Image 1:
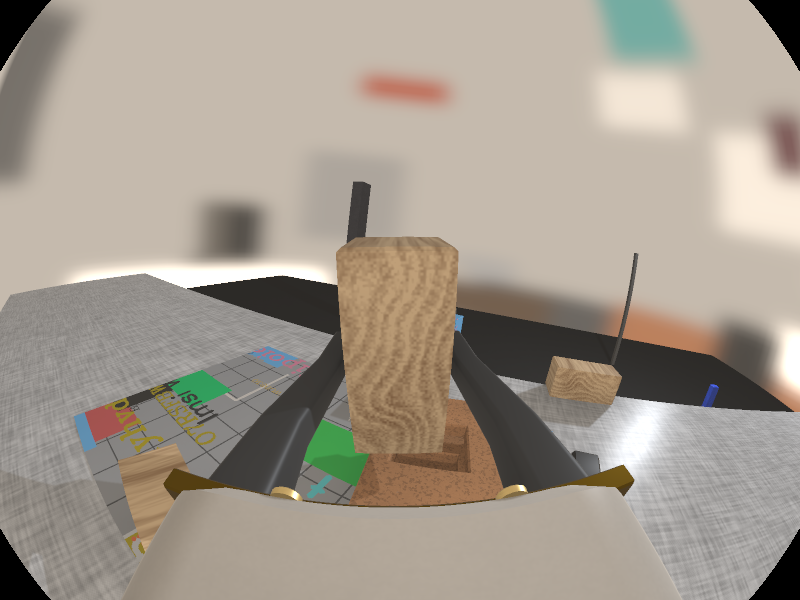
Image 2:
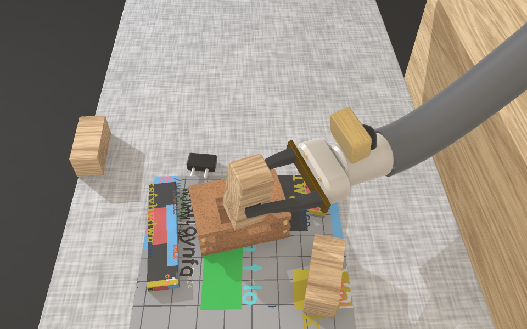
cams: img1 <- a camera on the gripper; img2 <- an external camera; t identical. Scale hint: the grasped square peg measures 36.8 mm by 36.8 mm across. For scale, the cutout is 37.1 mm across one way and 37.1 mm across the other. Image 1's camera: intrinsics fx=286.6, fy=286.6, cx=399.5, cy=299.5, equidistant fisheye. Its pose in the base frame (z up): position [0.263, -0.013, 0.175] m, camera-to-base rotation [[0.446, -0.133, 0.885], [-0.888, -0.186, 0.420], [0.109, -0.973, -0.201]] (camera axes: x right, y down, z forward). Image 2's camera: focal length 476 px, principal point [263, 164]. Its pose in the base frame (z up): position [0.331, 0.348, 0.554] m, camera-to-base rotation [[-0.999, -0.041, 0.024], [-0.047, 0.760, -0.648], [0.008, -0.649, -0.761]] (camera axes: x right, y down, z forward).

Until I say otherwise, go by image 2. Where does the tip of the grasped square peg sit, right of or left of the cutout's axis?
right
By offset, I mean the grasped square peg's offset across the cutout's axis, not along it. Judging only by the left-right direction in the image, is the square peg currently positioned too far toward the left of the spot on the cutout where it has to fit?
No
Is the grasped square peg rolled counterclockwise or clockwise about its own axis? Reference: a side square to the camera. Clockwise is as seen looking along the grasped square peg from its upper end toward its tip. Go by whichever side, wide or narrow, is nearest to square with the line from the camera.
counterclockwise
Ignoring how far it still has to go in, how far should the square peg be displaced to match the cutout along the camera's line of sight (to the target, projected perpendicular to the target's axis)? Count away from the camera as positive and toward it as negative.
+16.2 mm
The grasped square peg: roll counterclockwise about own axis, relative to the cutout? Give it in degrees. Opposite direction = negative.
+10
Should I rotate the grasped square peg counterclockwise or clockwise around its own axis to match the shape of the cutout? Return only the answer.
clockwise
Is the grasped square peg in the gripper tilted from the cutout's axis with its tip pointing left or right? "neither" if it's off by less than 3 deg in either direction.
left
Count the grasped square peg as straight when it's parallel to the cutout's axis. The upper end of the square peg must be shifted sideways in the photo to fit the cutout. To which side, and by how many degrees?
Left, 8°
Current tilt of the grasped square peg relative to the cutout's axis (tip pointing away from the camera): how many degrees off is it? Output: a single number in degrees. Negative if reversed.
+4
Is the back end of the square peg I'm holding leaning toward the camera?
Yes.
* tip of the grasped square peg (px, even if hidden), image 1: [398, 427]
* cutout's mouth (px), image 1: [432, 442]
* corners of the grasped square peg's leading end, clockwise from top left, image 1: [365, 405], [431, 404], [438, 452], [358, 452]
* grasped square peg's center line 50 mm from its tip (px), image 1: [397, 332]
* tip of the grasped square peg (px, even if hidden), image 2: [242, 212]
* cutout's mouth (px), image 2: [234, 207]
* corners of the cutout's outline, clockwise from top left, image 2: [216, 198], [245, 193], [252, 217], [222, 223]
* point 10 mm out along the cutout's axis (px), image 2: [233, 203]
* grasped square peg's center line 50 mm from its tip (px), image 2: [248, 189]
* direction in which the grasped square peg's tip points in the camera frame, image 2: [-0.15, 0.59, 0.79]
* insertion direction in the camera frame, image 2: [-0.01, 0.65, 0.76]
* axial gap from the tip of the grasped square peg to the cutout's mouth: 11.7 mm
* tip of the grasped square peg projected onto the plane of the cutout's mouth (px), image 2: [243, 218]
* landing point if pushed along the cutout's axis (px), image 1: [395, 445]
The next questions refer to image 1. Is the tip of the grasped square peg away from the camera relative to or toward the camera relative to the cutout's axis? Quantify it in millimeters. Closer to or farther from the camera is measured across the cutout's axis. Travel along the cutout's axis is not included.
toward, 7.0 mm
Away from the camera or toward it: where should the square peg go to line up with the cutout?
Away from it
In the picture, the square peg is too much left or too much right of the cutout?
Too much left
